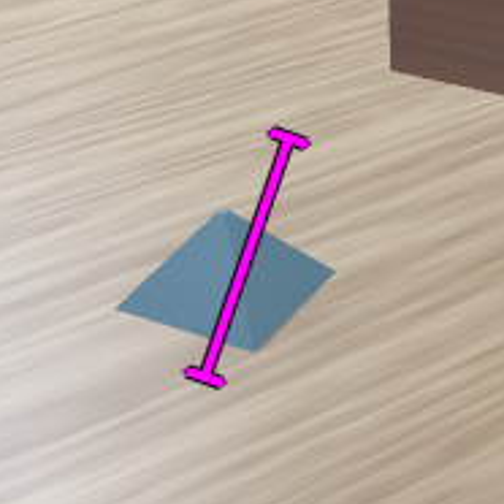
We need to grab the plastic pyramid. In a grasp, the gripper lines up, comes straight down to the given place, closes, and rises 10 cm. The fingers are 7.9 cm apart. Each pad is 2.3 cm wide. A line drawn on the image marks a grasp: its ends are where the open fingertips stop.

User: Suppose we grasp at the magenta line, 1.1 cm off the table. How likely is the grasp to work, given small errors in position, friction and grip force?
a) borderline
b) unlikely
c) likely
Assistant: b
